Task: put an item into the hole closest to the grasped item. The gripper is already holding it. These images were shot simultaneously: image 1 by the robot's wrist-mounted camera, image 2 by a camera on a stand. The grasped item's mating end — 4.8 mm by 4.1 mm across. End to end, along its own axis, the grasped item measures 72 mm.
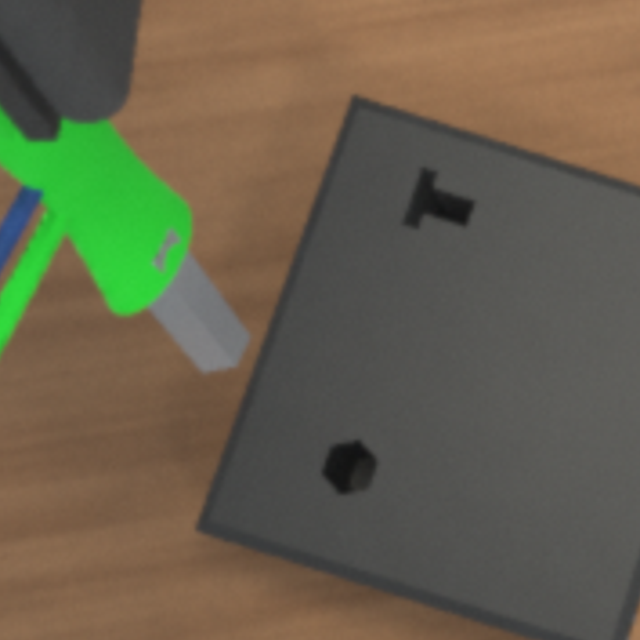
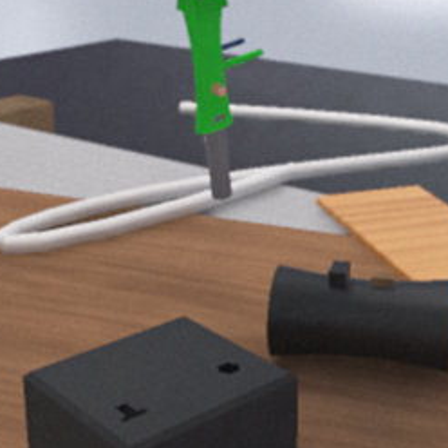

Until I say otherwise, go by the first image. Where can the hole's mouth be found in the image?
(349, 467)
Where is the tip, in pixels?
(218, 343)
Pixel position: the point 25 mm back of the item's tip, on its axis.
(98, 190)
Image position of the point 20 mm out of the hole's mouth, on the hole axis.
(309, 449)
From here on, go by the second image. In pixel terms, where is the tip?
(221, 194)
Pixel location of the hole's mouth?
(228, 368)
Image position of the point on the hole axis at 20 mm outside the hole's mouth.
(228, 285)
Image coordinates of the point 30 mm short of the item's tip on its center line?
(207, 58)
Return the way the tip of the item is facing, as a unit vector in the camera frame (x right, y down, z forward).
[0.04, 0.88, 0.47]
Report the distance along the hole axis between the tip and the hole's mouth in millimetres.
42.7 mm
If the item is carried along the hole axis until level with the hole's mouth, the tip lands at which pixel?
(223, 381)
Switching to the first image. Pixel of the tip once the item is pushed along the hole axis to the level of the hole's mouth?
(327, 408)
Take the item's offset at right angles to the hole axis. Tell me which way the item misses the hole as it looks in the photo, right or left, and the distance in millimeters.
Left, 2.3 millimeters
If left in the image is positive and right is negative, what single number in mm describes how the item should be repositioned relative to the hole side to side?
-2.3 mm
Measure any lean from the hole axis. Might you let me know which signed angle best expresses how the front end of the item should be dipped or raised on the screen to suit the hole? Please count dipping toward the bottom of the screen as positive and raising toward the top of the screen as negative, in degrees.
-13°
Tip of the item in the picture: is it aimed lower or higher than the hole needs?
lower
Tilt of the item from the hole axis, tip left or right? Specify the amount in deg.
Right, 3°
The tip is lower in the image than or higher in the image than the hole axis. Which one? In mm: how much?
Higher, 5.5 mm
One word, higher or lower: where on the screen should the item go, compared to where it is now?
lower
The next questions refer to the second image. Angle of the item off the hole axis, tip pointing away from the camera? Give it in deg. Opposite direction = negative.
12
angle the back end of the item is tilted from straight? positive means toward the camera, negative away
+12°
